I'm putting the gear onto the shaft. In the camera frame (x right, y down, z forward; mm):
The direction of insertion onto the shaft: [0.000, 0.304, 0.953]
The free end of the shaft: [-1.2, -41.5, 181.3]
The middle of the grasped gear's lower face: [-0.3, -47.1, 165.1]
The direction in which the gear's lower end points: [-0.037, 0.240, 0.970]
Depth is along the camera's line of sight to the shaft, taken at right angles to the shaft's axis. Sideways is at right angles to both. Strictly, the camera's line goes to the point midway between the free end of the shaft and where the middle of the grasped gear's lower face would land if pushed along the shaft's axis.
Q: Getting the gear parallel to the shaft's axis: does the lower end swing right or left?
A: Right

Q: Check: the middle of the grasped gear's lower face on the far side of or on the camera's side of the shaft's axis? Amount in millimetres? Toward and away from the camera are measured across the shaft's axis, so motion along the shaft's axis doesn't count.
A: 0 mm

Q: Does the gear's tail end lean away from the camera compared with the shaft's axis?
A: No

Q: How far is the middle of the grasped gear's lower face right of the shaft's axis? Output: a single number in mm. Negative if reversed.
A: 1
